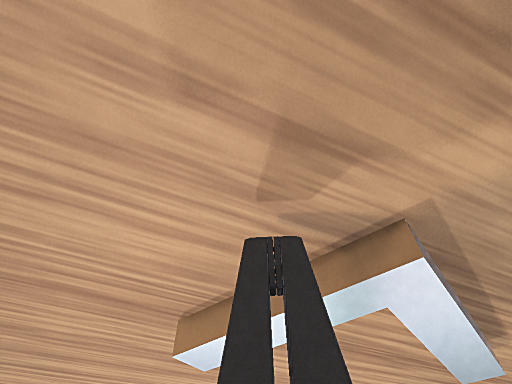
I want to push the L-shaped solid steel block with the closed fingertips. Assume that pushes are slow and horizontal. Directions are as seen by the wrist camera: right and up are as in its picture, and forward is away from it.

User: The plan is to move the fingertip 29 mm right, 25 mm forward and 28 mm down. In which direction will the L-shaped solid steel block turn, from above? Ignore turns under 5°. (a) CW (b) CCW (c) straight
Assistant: c

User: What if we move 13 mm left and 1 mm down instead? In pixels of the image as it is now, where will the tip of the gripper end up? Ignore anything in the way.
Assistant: [229, 244]
